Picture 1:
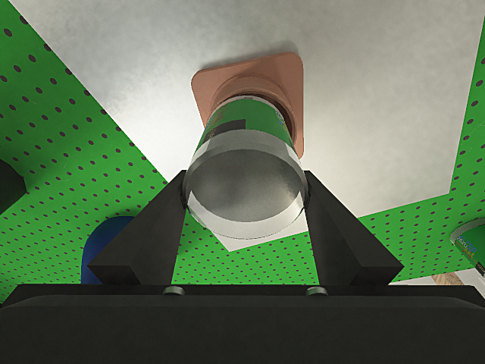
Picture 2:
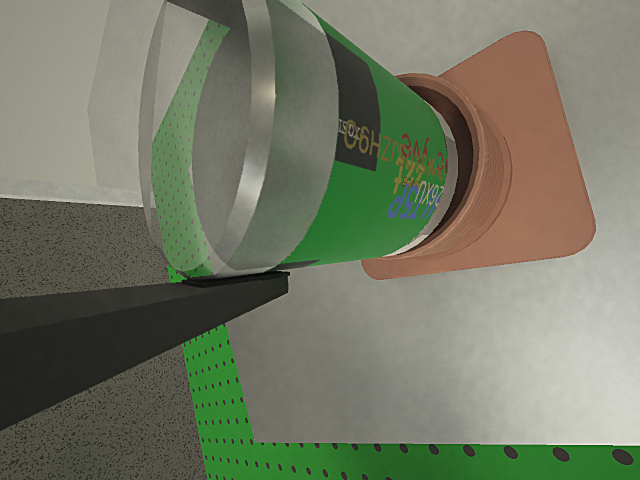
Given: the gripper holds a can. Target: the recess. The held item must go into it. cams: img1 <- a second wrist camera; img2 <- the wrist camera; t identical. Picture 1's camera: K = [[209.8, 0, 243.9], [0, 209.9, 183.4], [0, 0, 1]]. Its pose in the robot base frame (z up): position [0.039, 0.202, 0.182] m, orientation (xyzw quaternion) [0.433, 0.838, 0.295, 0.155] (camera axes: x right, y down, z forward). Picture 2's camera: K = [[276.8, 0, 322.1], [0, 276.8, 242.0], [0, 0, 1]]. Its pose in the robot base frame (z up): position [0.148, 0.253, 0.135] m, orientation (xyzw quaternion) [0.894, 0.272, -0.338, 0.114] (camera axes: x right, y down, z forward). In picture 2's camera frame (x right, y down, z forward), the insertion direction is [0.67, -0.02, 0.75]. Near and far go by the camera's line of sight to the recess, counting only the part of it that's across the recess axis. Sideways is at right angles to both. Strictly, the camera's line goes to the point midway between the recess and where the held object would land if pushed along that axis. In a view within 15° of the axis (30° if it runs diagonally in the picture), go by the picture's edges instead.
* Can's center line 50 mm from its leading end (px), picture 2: (262, 151)
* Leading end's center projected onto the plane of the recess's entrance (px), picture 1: (246, 135)
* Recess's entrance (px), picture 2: (382, 170)
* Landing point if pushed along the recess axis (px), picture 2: (380, 180)
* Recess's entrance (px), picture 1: (251, 137)
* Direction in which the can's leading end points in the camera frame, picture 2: [0.69, -0.03, 0.72]
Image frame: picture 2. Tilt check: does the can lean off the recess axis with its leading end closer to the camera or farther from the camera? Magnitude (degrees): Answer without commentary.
Closer, 2°
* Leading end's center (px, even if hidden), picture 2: (378, 179)
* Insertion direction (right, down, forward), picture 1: [0.00, -0.63, 0.78]
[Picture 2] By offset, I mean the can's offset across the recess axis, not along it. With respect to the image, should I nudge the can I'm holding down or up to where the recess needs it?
up
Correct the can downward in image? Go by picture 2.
No
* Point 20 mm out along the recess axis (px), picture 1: (251, 151)
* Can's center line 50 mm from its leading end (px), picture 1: (245, 177)
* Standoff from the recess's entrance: 1.1 mm
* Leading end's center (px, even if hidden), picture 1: (246, 136)
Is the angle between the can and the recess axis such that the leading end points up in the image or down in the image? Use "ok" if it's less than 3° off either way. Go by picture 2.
ok
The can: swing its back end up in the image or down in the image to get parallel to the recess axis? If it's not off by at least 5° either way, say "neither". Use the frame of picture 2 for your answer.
neither
